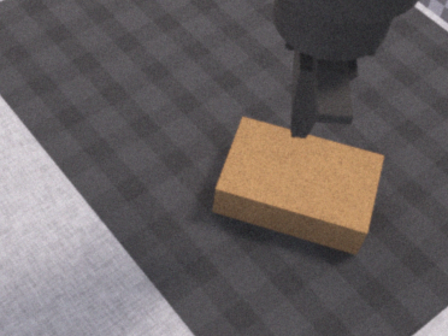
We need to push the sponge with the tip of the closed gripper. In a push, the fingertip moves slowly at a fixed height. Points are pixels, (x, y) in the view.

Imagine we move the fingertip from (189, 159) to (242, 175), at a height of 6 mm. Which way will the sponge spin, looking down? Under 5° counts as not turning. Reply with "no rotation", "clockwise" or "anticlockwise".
no rotation
